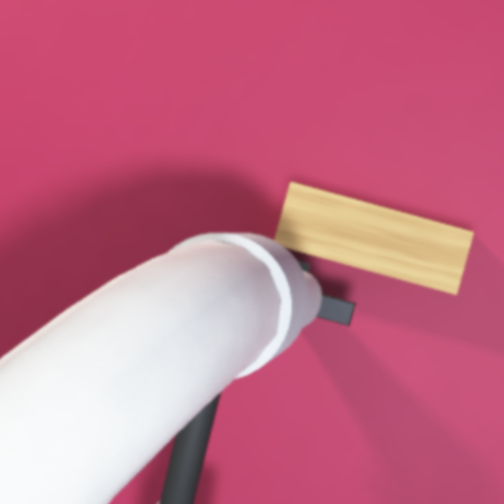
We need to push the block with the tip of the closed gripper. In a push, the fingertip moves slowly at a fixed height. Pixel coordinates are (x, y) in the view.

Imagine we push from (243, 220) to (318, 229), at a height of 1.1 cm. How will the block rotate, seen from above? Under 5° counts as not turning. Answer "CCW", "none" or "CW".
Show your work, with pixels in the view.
In the view, it goes mostly right.
The center of mass is at (374, 238).
The push's line passes through the center of mass.
Pushing right, through the center of mass, slides it with almost no turn.
Answer: none
